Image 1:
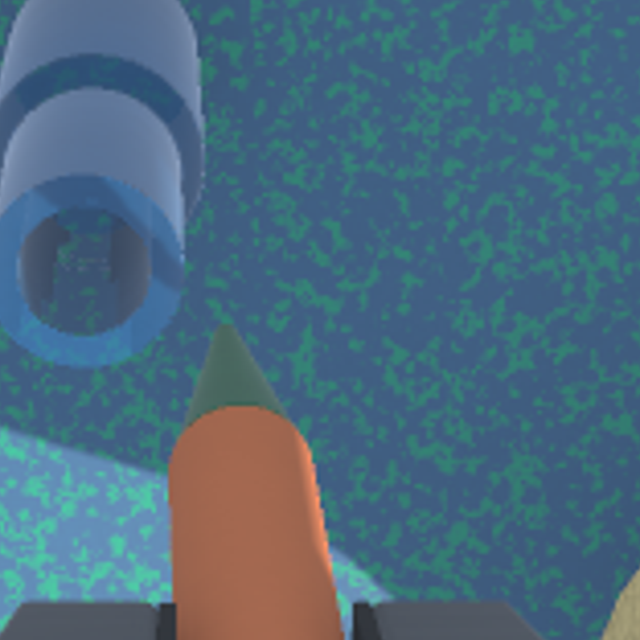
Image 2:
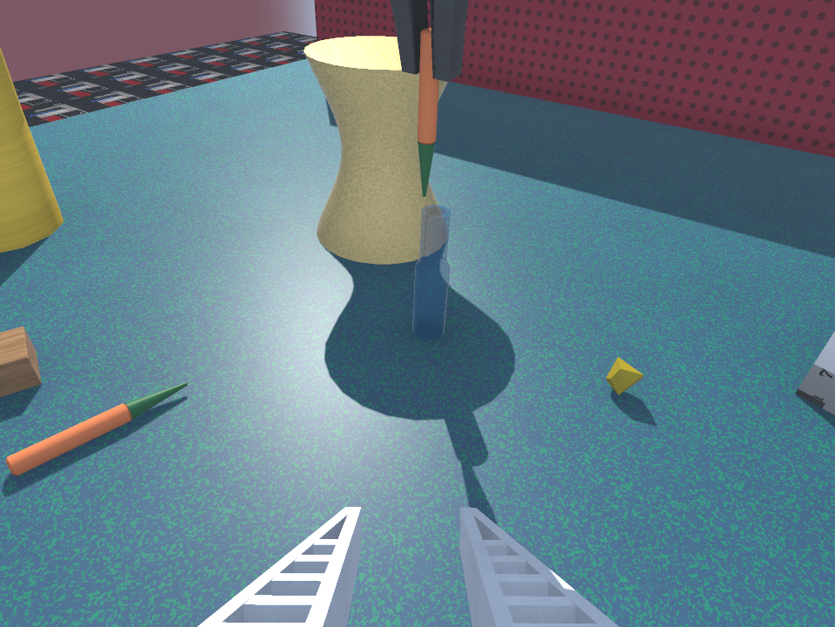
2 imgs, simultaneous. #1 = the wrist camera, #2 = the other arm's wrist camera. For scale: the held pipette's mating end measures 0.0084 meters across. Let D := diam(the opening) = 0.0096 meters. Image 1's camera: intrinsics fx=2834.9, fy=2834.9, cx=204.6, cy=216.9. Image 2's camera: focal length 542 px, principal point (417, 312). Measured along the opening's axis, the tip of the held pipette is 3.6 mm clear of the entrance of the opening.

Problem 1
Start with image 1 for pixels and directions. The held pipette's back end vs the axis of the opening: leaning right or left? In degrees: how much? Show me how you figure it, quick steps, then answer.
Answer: Leading end at (225, 335)
50 mm back along its center line: (255, 612)
If it were straight, that would be at (248, 613)
The difference has a component of 7.6 px right
At about 18.77 px/mm, that's 7.6 / 18.77 = 0.4 mm
Its back end leans asin(0.4 / 50) = 0° that way
Answer: 0°
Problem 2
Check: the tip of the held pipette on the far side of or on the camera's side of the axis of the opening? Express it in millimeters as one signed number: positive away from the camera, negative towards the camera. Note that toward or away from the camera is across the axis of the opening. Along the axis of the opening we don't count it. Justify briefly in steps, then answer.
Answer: Image 1: leading end at (225, 335), opening at (83, 271)
Image 2: leading end at (424, 196), opening at (436, 211)
Let g be the gap along the axis, d the offset away from image 1's camera, and s the offset to the right in image 1
s ≈ 10.0 mm
In image 1 it looks 3.6 mm out along the axis: 0.28 g + 0.96 d - 0.09 s = 3.6
In image 2 it looks 7.0 mm out along the axis: 0.9 g + 0.37 d + 0.24 s = 7.0
Solving: g = 3.6 mm, d = 3.6 mm
Answer: 3.6
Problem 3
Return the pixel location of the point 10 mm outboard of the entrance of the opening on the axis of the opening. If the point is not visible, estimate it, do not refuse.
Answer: (80, 312)
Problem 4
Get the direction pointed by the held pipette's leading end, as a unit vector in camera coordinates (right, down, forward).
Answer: [-0.02, -0.26, 0.97]
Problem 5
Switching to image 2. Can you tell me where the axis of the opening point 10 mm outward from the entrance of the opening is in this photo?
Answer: (437, 192)
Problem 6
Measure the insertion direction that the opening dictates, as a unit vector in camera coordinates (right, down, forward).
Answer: [-0.04, 0.80, 0.60]
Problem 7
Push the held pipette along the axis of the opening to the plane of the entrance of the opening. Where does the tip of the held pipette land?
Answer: (423, 202)
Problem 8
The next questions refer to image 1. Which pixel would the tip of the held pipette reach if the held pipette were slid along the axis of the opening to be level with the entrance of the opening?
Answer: (224, 320)
